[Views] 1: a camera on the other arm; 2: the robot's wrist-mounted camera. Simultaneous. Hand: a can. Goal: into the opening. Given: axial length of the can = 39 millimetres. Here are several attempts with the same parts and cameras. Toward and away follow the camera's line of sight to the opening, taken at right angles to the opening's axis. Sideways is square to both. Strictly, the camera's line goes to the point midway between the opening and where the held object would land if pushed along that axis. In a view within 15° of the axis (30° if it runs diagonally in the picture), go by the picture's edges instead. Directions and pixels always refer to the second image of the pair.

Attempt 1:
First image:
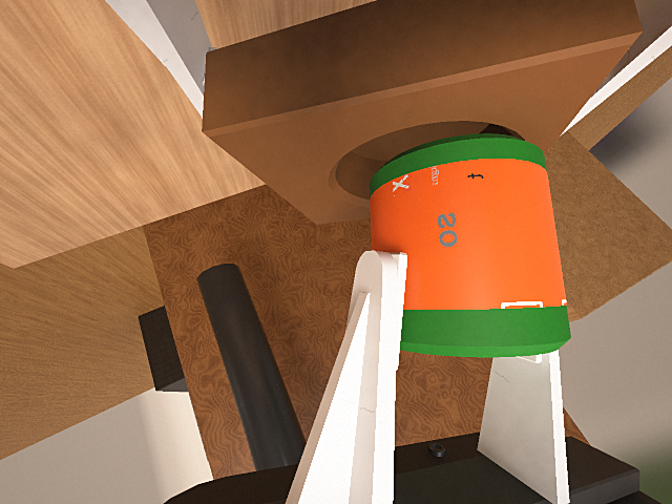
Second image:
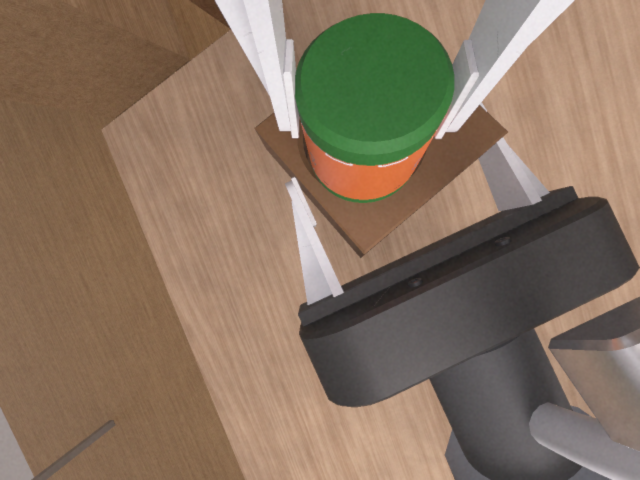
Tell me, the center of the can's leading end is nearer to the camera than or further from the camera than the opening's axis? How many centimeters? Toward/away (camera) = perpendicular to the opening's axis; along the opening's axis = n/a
nearer, 0.95 cm
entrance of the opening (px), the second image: [361, 133]

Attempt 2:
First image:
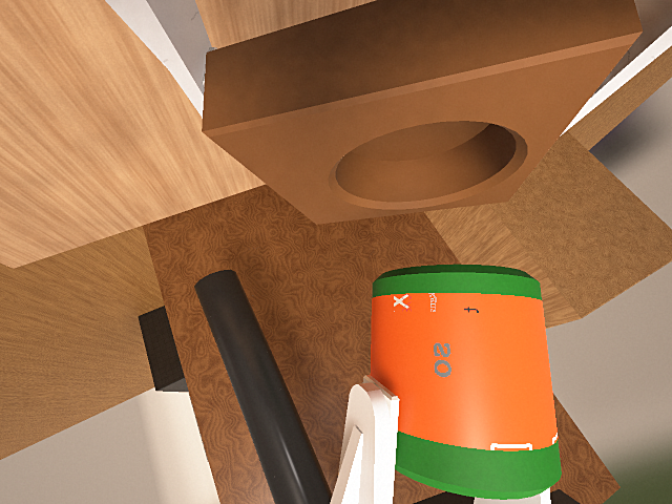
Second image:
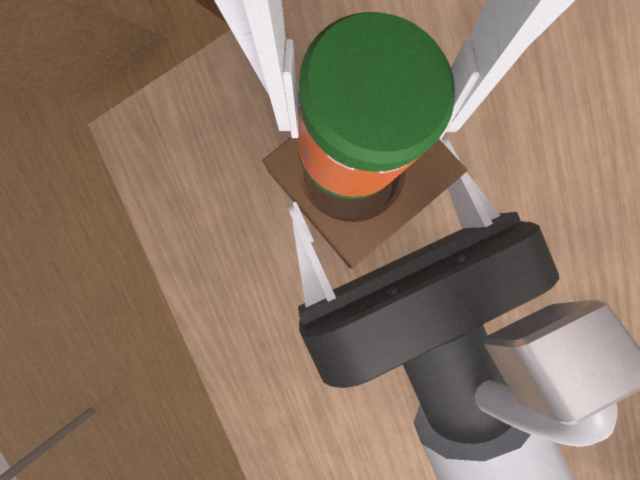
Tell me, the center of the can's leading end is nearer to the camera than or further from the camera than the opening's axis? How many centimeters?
nearer, 0.31 cm
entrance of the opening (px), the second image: [352, 168]

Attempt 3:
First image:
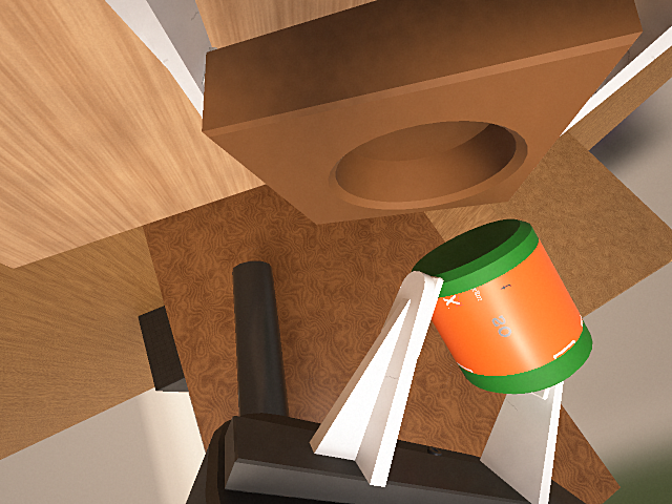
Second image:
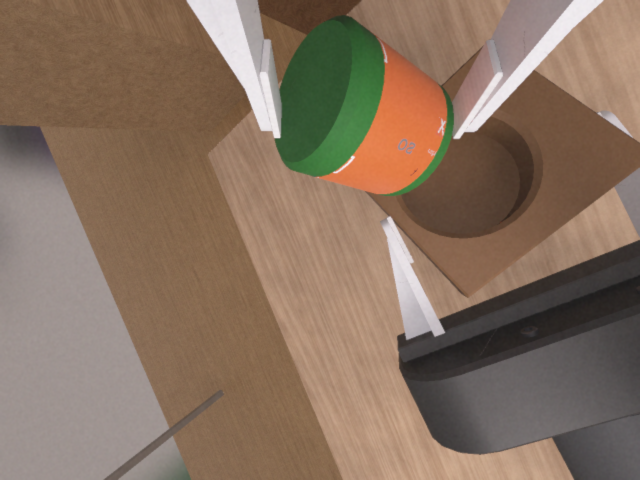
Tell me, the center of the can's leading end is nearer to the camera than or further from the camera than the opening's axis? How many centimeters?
further, 0.46 cm
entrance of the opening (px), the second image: [461, 171]

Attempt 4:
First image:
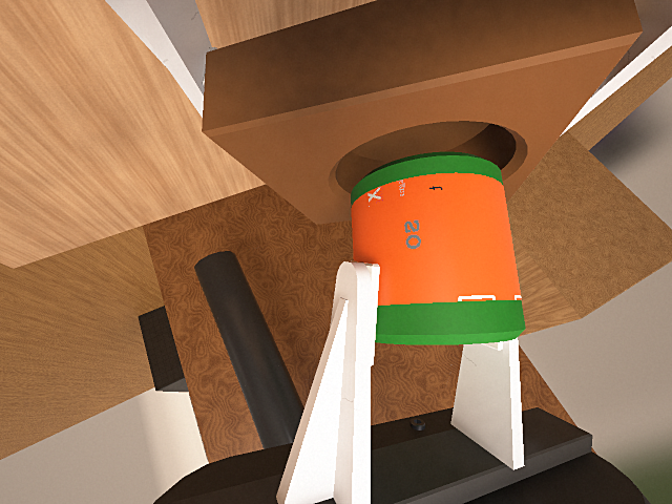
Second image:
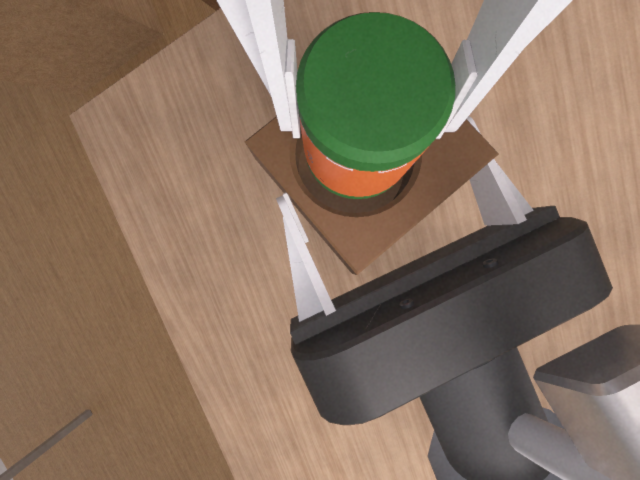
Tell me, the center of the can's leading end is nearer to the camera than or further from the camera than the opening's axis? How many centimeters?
0.00 cm
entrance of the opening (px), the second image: [355, 151]

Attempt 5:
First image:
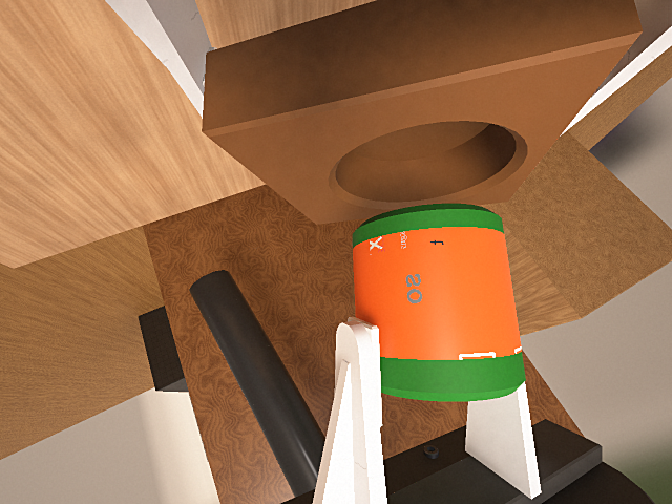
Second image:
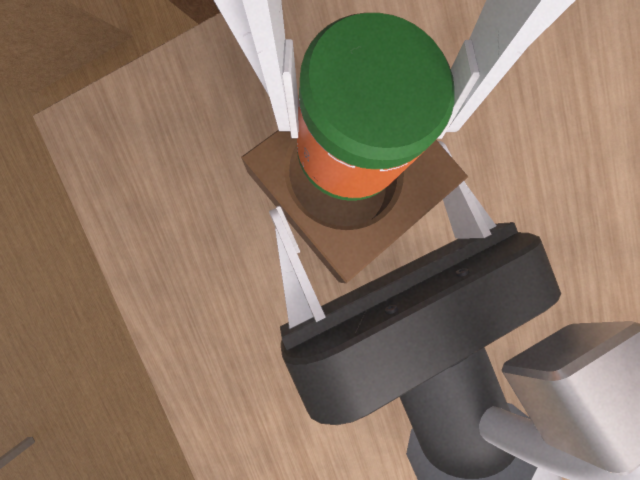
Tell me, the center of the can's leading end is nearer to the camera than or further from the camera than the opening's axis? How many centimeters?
further, 0.16 cm
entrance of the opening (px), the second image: [345, 170]

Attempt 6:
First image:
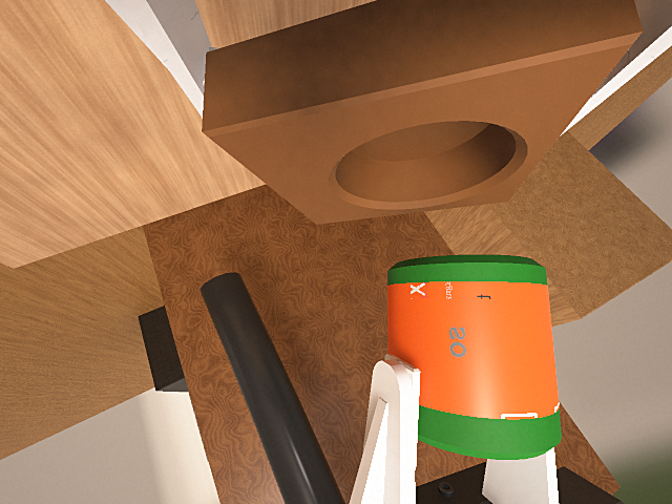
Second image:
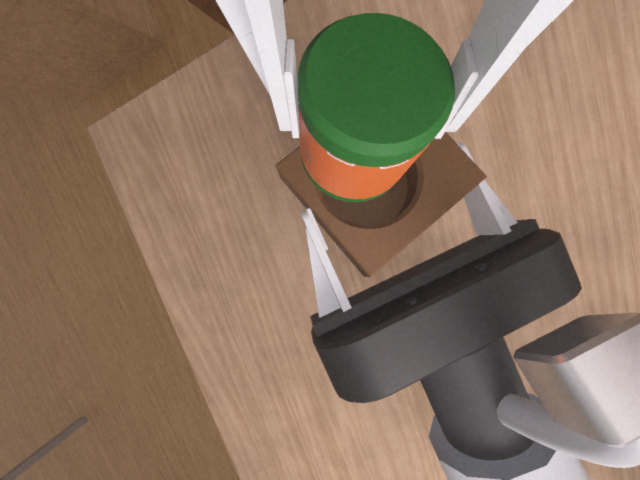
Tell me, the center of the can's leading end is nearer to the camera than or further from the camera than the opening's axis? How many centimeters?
nearer, 0.41 cm
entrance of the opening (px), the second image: [368, 174]
